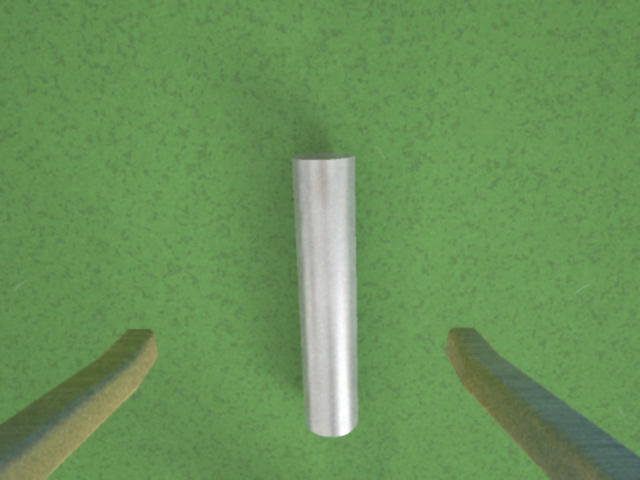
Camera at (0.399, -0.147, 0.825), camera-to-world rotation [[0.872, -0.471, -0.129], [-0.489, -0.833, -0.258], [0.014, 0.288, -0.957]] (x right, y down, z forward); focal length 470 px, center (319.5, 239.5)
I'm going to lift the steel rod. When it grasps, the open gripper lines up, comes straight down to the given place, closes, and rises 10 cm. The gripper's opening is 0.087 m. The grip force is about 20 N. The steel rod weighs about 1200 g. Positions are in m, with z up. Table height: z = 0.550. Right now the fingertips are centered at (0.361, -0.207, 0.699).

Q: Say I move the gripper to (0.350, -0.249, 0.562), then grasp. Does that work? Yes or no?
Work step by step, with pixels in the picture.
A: Open fingertips: (253, 293) and (397, 292)
Their height above the table: 0.012 m
Way in: clear.
The fingers overlap it by 0.023 m from their tips.
Width at the pads: 0.034 m
Once gripped, the pads press on it head-on.
Weight: about 1200 g
Center of mass: (327, 298), 0.002 m horizontally from the middle of where it's gripped
The pads can hold that.
Answer: Yes
